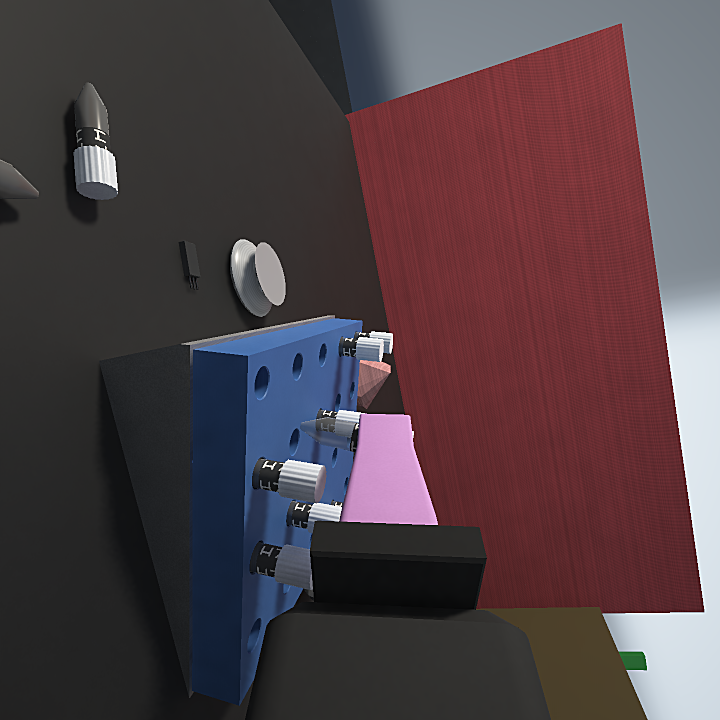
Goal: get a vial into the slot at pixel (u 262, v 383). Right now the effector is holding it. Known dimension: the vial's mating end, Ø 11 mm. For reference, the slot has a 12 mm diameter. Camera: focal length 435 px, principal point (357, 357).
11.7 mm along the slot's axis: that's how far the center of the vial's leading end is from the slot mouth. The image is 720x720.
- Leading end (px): (301, 425)
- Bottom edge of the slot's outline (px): (259, 399)
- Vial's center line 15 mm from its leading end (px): (337, 433)
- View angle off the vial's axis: 75°
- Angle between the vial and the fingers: 79°
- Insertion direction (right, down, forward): [-0.97, -0.10, 0.23]
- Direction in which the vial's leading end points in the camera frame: [-0.97, -0.18, 0.18]
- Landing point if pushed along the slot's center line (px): (273, 421)

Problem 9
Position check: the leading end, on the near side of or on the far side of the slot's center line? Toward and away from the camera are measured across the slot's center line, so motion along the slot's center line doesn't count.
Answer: Far side

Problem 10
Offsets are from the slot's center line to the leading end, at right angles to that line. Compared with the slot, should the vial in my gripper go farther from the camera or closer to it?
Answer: It should go closer to the camera.

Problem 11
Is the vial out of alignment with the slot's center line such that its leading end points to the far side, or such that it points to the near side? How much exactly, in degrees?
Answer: Near side, 3°

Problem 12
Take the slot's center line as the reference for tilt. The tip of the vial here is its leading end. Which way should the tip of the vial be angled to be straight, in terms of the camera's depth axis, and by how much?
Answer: Away from the camera, 3°

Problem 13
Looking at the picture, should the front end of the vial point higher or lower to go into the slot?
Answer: lower

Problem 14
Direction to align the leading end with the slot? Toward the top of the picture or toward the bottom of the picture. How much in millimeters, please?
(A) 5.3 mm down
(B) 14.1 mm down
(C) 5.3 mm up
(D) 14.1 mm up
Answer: D

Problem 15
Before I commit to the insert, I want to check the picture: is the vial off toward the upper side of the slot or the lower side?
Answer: It's off toward the lower side in the picture.
